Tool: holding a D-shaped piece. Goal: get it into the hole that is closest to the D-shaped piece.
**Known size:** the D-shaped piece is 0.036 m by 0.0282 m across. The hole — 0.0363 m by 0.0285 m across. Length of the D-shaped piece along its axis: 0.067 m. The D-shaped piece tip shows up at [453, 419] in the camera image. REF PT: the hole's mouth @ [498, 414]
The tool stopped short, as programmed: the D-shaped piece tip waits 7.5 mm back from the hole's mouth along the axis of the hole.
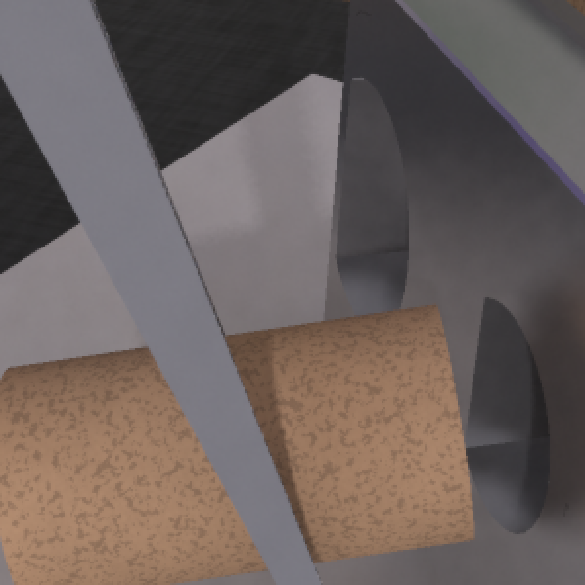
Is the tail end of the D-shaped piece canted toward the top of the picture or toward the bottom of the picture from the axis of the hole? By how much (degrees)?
Down, 1 degree
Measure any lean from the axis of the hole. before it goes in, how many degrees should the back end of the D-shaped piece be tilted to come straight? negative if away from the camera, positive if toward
+18°
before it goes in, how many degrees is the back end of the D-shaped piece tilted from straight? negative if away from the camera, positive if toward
-18°
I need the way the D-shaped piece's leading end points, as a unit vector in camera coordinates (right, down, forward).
[0.99, -0.15, 0.00]
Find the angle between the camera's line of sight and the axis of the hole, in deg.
68 degrees
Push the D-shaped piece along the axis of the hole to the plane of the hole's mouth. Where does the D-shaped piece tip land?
[498, 414]
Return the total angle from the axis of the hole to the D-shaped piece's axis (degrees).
18 degrees
